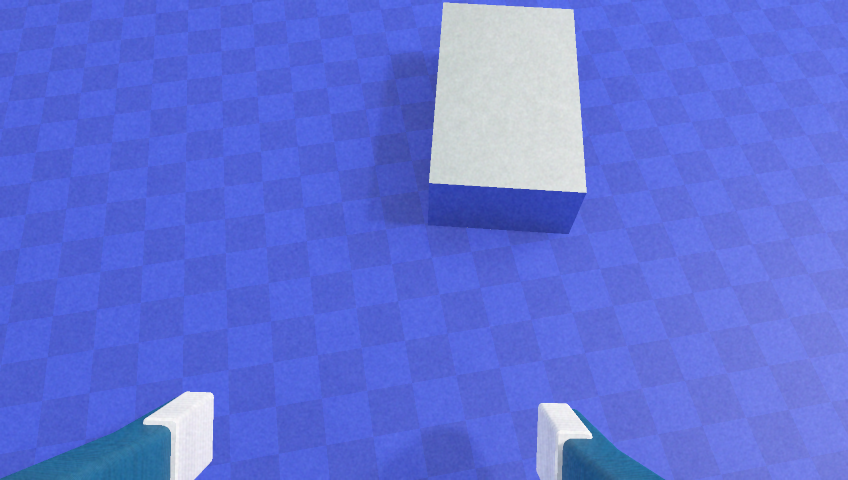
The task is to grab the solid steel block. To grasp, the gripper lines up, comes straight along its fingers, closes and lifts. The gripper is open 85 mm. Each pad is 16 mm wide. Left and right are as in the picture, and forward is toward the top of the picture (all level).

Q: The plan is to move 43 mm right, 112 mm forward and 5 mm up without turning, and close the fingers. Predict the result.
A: The fingers miss it, and close on air.

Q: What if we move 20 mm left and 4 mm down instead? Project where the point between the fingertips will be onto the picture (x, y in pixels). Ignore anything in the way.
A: (301, 435)

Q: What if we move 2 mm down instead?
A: (375, 433)
